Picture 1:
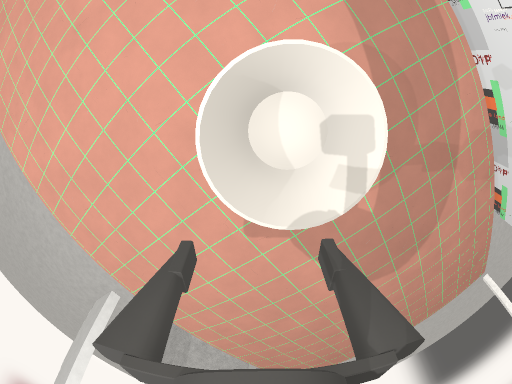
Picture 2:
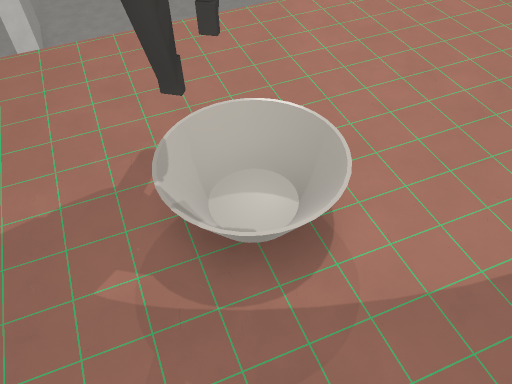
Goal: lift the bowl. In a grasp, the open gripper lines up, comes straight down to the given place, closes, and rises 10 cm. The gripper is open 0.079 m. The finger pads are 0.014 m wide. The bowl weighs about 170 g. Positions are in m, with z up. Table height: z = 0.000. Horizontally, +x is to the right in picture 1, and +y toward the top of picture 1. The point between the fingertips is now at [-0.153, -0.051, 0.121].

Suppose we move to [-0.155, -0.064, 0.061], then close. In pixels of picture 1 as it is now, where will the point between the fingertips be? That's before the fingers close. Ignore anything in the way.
[254, 218]

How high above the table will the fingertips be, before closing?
0.061 m

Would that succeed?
No

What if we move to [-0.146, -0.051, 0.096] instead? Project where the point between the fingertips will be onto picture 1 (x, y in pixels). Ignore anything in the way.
[267, 229]

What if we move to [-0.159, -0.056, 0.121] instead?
[247, 257]

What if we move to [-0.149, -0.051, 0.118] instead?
[263, 248]

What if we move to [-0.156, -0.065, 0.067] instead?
[253, 224]

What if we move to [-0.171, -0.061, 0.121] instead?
[229, 262]

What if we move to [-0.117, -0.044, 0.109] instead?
[311, 230]

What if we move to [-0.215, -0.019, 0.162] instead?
[118, 249]

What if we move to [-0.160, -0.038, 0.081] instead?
[246, 204]
